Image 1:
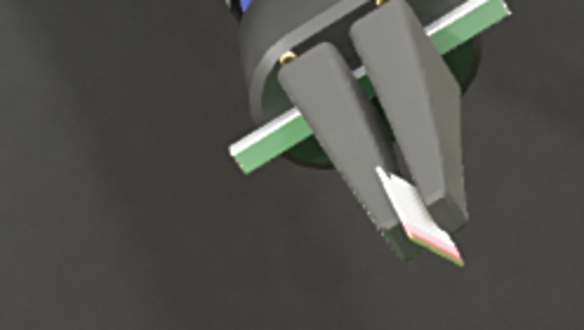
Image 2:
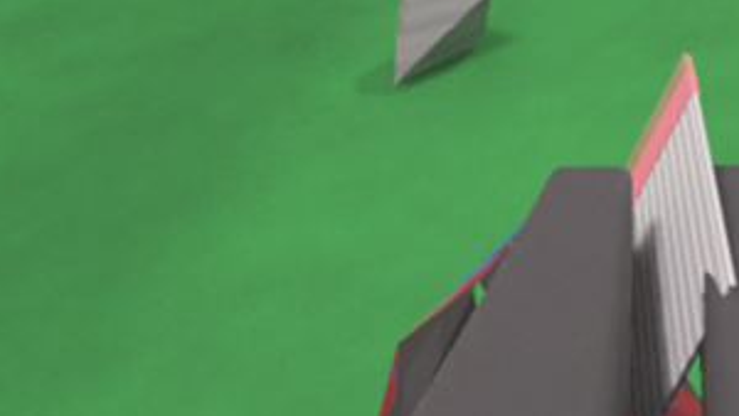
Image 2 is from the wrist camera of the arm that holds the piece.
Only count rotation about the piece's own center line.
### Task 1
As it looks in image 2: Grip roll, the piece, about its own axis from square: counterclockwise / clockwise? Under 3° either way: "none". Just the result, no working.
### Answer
clockwise
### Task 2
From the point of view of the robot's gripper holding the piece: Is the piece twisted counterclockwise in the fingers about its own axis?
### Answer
no
